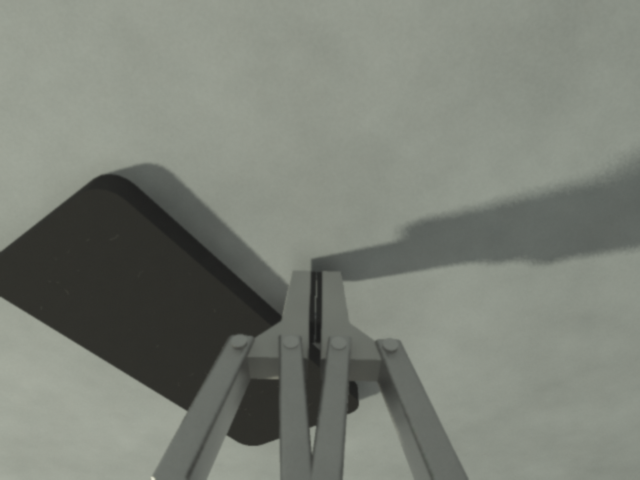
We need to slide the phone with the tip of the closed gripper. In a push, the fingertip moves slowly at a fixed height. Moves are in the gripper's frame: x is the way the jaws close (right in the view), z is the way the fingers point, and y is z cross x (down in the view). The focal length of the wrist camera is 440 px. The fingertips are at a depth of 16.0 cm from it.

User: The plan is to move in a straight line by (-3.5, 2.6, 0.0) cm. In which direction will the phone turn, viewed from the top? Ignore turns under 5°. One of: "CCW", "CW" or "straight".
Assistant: straight
